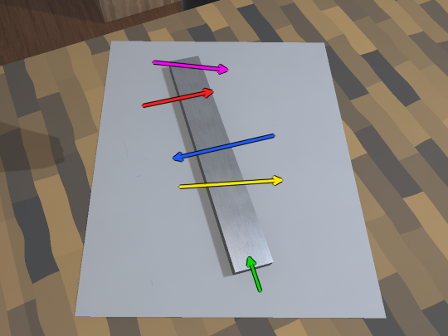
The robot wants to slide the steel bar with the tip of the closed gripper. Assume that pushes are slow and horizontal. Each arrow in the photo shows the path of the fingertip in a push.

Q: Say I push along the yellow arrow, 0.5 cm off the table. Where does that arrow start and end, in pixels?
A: From (180, 186) to (280, 180)

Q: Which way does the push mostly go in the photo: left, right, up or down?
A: right

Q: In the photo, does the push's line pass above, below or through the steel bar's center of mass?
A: Below it

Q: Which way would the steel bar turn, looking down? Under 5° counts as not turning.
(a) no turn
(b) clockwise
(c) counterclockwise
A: c
